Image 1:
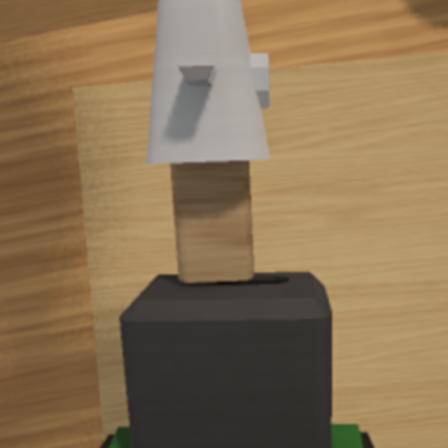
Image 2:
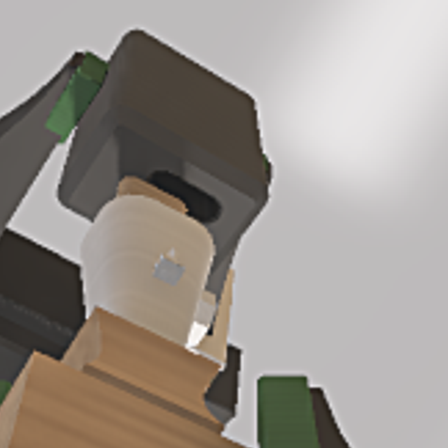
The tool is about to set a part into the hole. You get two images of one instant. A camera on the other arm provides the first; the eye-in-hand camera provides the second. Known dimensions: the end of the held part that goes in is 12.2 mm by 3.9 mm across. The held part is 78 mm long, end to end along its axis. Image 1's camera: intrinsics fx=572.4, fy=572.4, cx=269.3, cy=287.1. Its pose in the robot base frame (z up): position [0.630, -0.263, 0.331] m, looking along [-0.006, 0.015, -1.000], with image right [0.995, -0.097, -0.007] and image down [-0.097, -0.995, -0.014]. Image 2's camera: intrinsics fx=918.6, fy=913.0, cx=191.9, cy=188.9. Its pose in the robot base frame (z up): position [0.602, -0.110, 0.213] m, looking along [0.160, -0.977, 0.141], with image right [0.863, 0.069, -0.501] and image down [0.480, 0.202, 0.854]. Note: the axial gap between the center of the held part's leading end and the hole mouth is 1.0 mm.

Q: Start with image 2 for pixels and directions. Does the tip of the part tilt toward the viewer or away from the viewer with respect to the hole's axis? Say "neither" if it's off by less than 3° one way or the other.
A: neither
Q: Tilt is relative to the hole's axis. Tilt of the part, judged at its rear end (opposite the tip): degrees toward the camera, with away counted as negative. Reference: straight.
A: 2°
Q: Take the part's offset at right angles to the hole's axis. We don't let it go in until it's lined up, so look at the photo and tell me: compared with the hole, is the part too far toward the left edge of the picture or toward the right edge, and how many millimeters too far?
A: Toward the left edge, 5.2 mm
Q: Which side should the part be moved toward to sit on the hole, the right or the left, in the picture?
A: right
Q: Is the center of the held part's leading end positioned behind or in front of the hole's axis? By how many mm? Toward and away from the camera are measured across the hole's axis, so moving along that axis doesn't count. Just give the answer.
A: in front, 0.2 mm
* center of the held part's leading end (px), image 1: [216, 278]
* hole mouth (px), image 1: [246, 280]
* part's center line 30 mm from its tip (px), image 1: [204, 81]
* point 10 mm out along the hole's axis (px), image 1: [244, 219]
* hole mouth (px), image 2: [183, 197]
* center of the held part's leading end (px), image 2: [152, 197]
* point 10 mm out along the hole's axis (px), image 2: [183, 226]
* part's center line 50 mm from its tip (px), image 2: [133, 385]
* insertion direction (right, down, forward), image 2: [0.01, -0.46, 0.89]
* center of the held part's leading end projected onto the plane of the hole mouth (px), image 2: [152, 194]
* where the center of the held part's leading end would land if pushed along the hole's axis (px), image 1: [216, 284]
